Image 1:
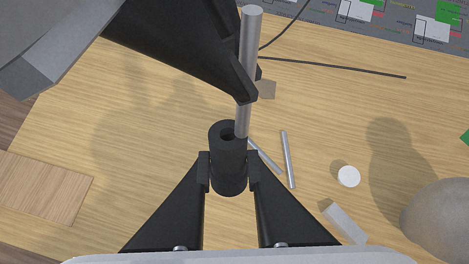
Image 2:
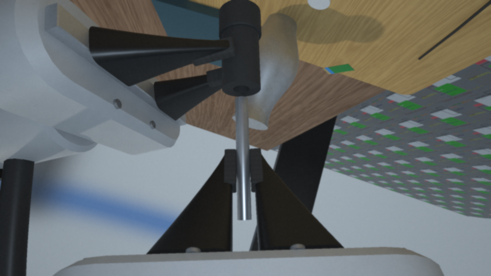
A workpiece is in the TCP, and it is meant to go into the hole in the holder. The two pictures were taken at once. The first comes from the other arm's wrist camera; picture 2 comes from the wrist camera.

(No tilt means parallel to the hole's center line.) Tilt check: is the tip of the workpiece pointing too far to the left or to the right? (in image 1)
left

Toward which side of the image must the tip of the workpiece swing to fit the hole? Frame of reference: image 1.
Right

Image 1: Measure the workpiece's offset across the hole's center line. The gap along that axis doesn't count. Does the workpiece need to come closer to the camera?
No.

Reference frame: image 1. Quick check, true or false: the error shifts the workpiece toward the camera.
True

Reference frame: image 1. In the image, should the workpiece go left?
Yes

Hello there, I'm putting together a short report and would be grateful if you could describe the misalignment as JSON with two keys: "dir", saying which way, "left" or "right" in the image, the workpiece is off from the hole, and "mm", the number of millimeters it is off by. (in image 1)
{"dir": "right", "mm": 6}
